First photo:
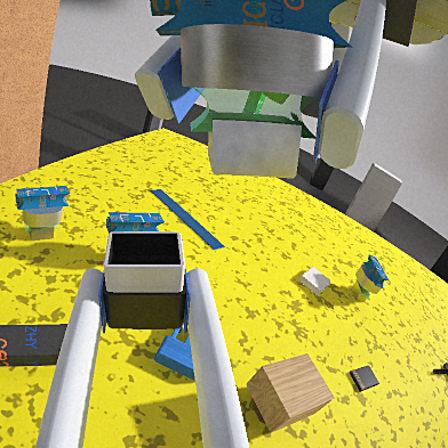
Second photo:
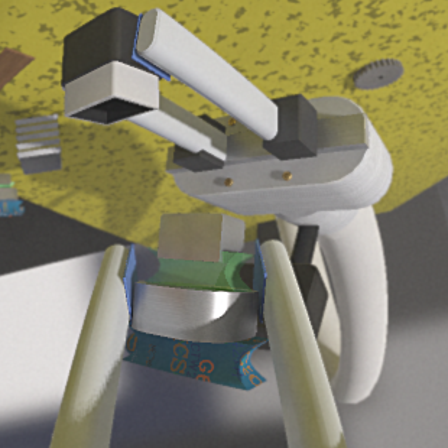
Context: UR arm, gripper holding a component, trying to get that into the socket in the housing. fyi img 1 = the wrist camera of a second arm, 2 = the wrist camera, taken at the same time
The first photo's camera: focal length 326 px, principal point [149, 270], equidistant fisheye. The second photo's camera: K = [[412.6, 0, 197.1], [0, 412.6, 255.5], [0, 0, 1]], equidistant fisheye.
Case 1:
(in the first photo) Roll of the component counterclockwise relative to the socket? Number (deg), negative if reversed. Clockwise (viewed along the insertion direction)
-6

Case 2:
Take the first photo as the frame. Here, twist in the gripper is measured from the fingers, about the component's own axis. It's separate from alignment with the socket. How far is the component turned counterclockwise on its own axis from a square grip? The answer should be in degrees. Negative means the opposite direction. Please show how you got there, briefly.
Across its tip, its midline runs from [211, 166] to [285, 169]
Square in the fingers, that would run from [215, 161] to [286, 175]
So it's rolled about 31° counterclockwise
So: 31

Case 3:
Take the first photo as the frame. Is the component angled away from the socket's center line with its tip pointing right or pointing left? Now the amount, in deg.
Right, 4 deg

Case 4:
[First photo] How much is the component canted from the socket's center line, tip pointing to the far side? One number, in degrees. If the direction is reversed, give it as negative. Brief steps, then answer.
If it were straight, the component would be seen about 68° from end-on
It's seen about 74° from end-on
Its tail end leans 74 - 68 = 6° to the far side, so its tip points to the near side
So: -6

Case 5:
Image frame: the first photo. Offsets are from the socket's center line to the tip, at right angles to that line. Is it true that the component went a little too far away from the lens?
No

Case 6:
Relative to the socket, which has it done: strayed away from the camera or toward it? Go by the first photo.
toward

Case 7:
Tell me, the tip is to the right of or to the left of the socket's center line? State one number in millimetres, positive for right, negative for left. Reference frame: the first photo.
29.0
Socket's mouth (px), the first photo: [144, 247]
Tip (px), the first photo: [249, 167]
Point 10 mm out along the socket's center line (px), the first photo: [144, 223]
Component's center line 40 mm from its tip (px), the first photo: [253, 12]
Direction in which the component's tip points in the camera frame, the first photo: [0.05, 0.82, 0.57]
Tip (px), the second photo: [203, 216]
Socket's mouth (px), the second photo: [110, 112]
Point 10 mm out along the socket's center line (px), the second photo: [110, 141]
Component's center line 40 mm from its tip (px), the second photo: [192, 349]
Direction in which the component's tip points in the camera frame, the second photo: [0.08, -1.00, 0.02]
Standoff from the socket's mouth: 36.2 mm
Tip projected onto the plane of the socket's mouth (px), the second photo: [199, 100]
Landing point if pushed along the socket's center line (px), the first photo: [229, 271]
